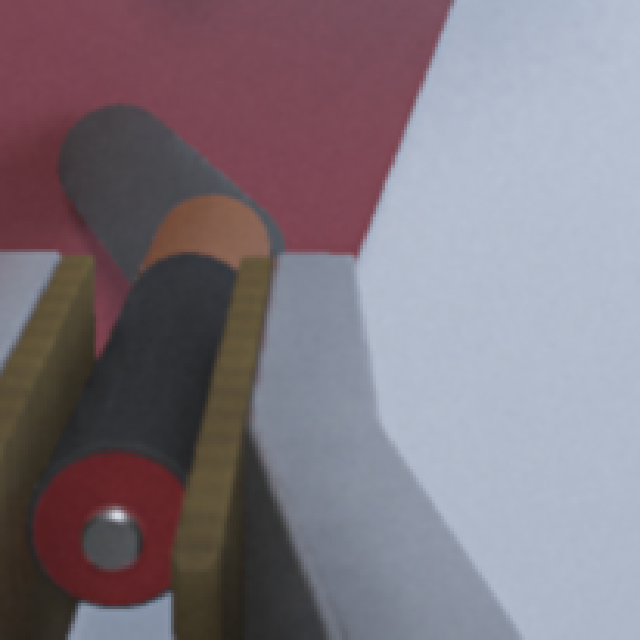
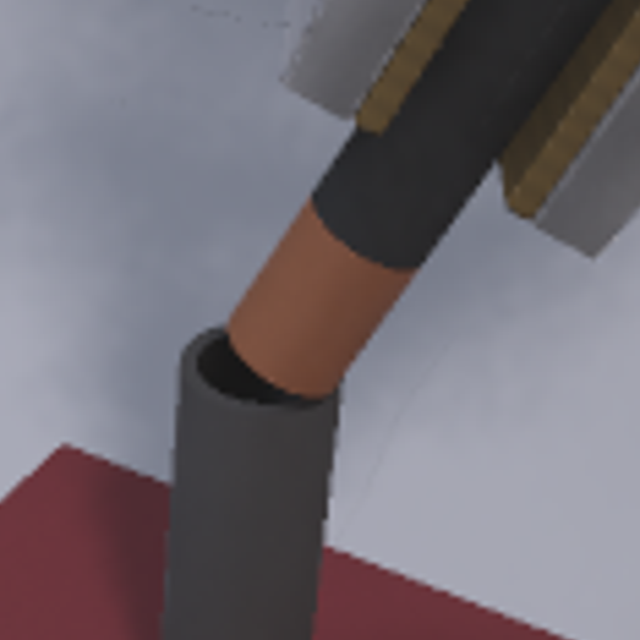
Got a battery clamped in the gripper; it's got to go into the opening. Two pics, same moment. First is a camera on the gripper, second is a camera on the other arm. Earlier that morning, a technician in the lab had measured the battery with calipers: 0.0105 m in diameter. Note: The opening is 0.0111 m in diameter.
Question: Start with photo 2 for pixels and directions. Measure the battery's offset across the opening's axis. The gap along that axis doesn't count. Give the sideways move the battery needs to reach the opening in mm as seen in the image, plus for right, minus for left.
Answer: -1.5 mm
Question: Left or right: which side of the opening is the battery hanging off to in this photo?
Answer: right
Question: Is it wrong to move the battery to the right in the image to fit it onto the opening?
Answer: Yes
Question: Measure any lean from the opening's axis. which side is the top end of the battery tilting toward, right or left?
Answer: right
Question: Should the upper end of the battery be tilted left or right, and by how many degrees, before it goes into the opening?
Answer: Left, 25 degrees
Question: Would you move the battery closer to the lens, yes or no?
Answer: No
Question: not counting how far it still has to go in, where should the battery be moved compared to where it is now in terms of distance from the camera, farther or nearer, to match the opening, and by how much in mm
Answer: farther, 3.6 mm
